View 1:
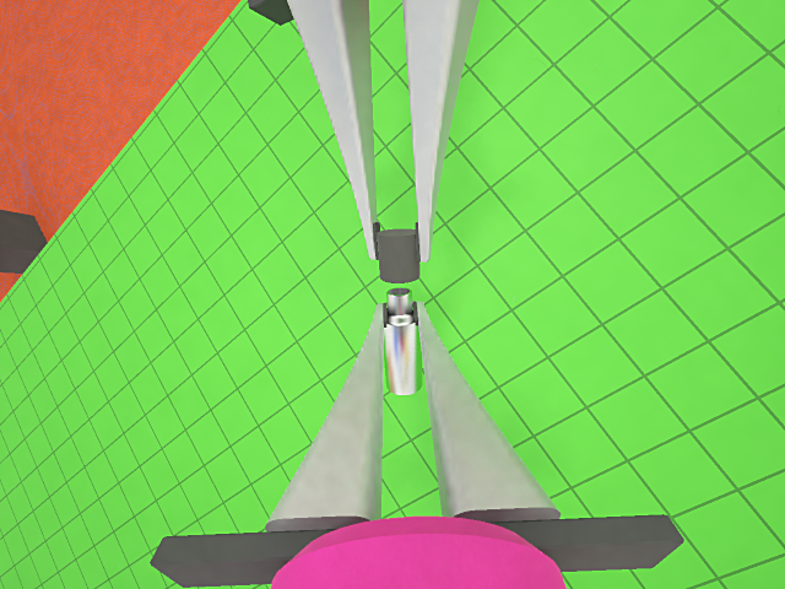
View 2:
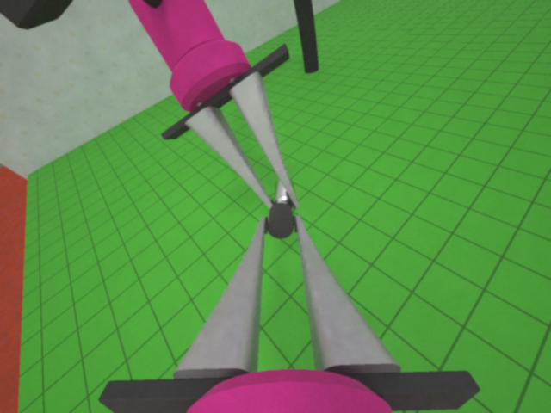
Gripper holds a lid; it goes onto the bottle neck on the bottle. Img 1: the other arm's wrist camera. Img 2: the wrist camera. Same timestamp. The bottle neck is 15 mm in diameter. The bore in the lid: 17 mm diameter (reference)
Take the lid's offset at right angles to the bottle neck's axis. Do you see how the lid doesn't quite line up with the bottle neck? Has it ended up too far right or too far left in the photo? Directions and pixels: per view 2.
It's ended up too far left.

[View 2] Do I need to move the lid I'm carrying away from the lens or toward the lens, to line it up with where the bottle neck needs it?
I need to move it away from the lens.

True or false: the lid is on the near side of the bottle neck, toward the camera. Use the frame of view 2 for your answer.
True

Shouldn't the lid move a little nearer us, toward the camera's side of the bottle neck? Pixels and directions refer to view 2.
No
